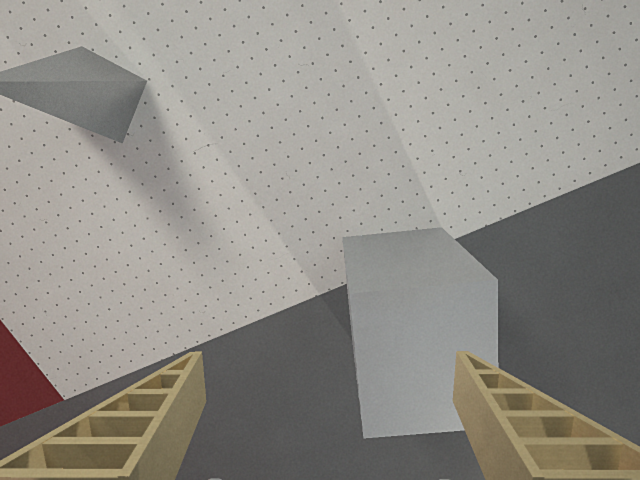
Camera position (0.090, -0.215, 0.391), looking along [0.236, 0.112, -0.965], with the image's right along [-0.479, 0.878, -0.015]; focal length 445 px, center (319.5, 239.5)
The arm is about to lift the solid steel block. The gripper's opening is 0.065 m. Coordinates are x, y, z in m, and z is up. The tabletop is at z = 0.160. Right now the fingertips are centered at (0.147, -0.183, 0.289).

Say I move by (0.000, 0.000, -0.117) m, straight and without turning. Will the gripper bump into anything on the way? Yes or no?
Yes

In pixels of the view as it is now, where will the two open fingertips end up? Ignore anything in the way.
(264, 250) and (391, 249)

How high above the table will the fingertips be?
0.012 m

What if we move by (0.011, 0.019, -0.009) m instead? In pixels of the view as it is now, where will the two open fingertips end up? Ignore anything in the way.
(255, 416) and (480, 416)

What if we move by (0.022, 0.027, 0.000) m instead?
(258, 478) and (492, 479)
